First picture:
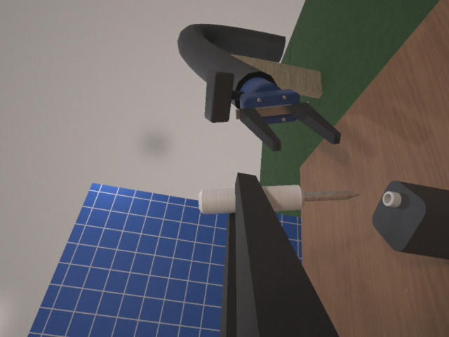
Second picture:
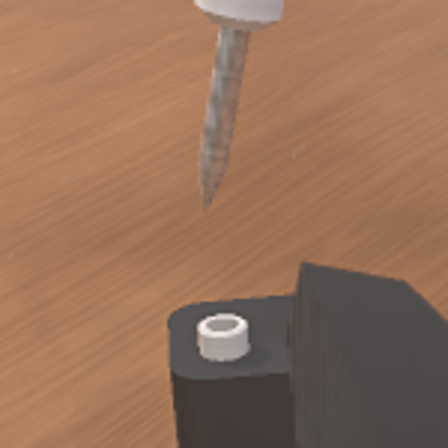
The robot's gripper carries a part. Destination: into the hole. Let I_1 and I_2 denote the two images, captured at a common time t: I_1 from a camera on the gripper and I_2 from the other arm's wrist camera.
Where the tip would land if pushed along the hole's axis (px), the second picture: [213, 315]
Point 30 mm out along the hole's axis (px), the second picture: [208, 154]
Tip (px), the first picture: [359, 194]
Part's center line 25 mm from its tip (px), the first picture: [312, 196]
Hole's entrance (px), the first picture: [387, 198]
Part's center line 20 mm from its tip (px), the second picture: [224, 90]
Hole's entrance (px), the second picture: [222, 324]
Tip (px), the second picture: [205, 209]

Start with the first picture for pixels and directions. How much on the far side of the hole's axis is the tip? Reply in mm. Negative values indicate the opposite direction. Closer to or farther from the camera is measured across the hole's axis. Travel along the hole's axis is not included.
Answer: -4.3

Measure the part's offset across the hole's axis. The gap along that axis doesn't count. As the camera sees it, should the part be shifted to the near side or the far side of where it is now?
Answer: the far side
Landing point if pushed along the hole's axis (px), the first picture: [392, 200]
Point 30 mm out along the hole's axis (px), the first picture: [336, 189]
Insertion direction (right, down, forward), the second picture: [0.08, 0.87, 0.48]

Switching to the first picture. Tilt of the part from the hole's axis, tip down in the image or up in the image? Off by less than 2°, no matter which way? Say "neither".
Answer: Up

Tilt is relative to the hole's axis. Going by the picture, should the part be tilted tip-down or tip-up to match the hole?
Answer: tip-down

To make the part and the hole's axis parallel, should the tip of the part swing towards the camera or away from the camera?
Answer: Away

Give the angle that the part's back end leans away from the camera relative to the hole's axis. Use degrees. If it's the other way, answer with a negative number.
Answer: +5

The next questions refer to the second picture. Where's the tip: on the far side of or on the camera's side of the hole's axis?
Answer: Far side

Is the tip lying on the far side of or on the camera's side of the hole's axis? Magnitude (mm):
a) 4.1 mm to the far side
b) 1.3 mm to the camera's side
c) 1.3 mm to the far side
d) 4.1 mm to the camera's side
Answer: a

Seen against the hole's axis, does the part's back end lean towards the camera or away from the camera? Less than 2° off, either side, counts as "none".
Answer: none
